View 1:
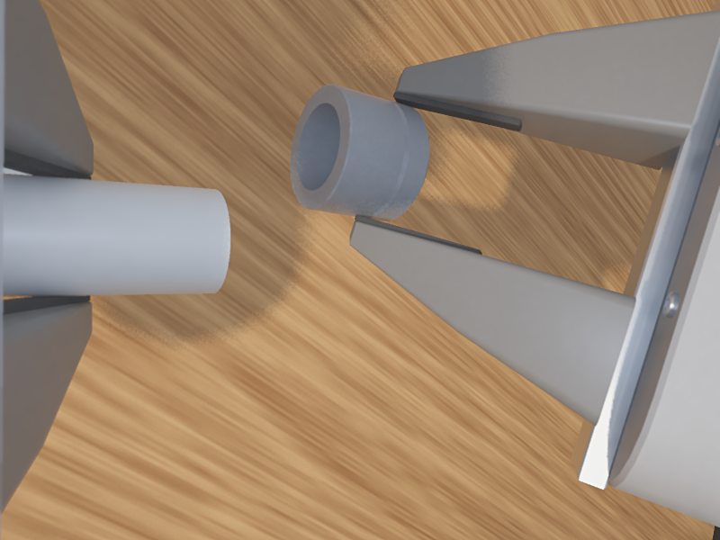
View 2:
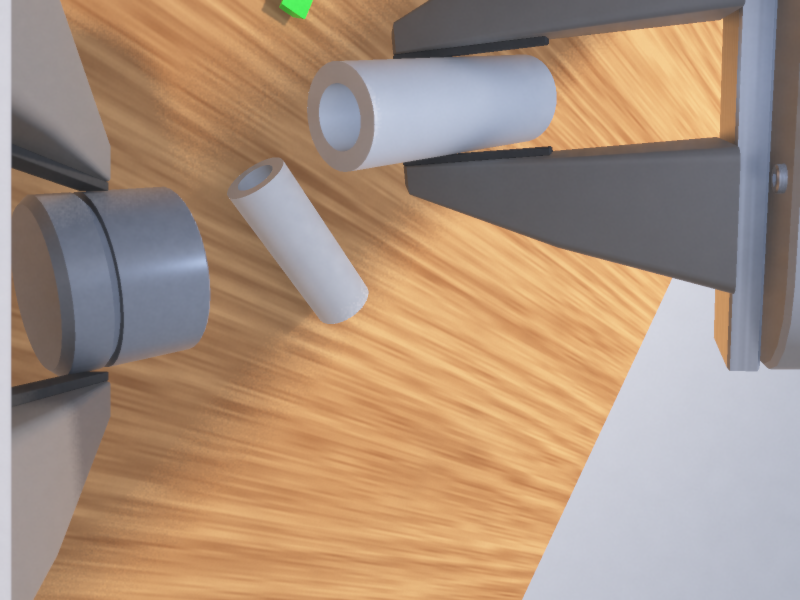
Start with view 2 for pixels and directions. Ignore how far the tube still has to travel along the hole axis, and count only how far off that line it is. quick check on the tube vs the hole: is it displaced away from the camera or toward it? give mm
toward the camera, 16.9 mm
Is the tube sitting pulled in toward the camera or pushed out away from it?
Pulled in toward the camera, 16.9 mm.
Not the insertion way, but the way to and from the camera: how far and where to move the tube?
16.9 mm farther from the camera
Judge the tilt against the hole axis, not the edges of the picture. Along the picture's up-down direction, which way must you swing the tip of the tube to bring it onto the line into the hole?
Upward
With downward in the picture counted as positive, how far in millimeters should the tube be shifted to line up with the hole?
+26.0 mm
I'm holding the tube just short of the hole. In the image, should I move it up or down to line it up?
down
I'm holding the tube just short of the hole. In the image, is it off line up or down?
up
